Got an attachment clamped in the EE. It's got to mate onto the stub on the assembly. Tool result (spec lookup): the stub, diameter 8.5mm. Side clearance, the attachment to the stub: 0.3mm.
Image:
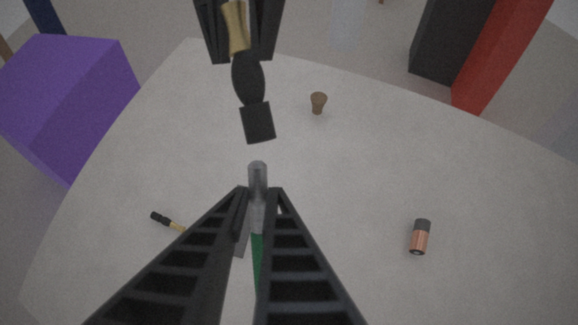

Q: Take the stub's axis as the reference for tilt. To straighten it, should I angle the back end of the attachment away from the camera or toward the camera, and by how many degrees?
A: Toward the camera, 9 degrees
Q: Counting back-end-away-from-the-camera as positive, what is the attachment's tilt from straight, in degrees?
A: 9 degrees
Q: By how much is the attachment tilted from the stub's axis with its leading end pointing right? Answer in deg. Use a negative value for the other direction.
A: 11
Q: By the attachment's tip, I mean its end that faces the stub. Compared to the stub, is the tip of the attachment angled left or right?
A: Right.
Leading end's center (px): [262, 141]
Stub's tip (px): [257, 161]
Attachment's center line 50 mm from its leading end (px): [236, 25]
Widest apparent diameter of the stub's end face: 12 px
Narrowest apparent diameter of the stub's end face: 3 px
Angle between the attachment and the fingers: 15 degrees
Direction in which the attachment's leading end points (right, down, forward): [0.21, 0.96, 0.17]
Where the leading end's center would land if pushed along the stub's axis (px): [262, 163]
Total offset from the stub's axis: 3.5 mm
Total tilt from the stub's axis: 14 degrees
